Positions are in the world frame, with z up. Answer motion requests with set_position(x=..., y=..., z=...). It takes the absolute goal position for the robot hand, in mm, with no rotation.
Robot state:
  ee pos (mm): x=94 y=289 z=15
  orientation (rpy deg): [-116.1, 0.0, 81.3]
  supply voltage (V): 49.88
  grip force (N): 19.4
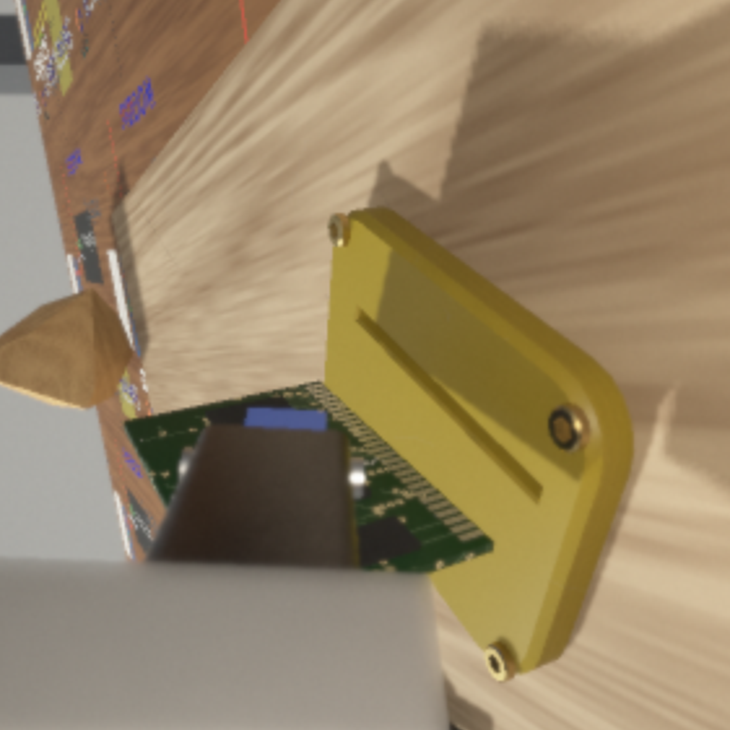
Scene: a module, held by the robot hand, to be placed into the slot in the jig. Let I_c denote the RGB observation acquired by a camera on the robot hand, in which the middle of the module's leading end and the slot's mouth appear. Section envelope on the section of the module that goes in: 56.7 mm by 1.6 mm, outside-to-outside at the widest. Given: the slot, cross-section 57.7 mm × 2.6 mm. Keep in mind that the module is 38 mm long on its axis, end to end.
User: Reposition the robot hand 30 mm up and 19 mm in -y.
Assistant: set_position(x=94, y=270, z=45)
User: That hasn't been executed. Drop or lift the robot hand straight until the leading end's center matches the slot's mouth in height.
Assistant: set_position(x=94, y=289, z=5)
